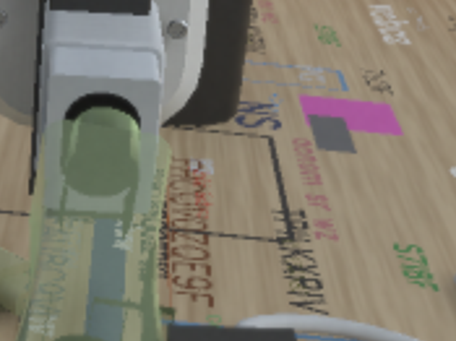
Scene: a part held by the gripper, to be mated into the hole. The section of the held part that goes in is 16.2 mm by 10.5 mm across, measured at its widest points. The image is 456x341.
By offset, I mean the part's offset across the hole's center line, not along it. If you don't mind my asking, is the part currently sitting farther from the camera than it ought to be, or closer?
closer
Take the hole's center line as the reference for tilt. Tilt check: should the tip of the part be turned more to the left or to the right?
left
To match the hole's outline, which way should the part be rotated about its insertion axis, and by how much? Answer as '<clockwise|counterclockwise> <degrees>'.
counterclockwise 5
